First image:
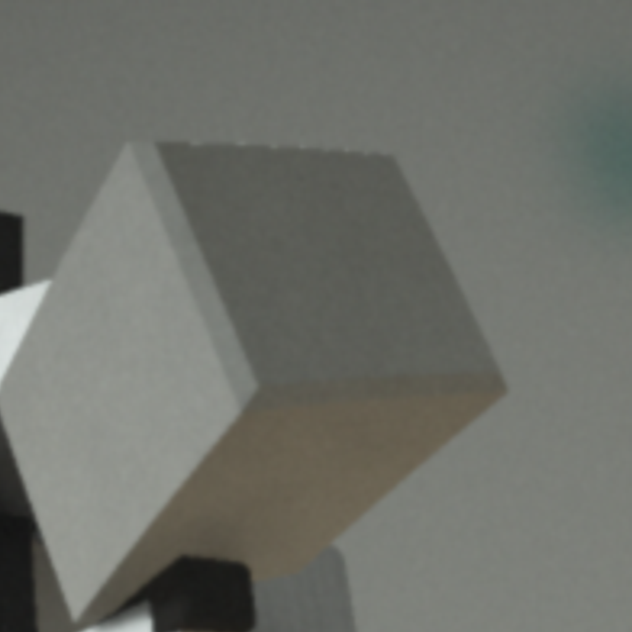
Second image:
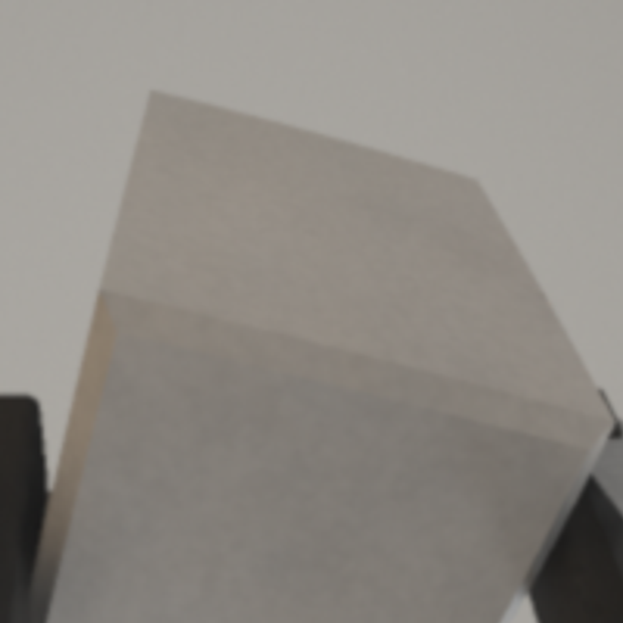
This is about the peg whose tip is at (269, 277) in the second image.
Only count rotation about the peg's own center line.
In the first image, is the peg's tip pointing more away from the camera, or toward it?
toward
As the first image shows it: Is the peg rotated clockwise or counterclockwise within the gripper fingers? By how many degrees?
15 degrees counterclockwise
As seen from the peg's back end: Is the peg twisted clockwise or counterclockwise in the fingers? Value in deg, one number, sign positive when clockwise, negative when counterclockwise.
15
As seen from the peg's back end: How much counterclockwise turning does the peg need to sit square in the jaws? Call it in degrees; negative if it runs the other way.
15
